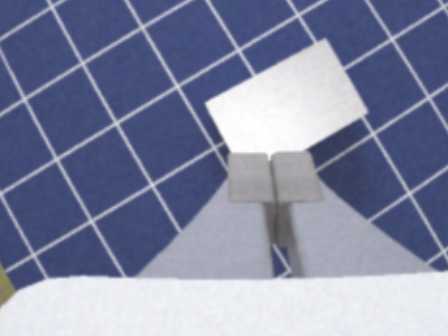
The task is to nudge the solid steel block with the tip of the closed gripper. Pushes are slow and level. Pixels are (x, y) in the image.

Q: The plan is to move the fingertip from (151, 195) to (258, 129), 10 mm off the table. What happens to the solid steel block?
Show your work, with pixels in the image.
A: In the image, it goes mostly right.
The center of mass is at (285, 111).
The push's line passes through the center of mass.
Pushing right, through the center of mass, slides it with almost no turn.
Answer: It slides along with almost no turn.
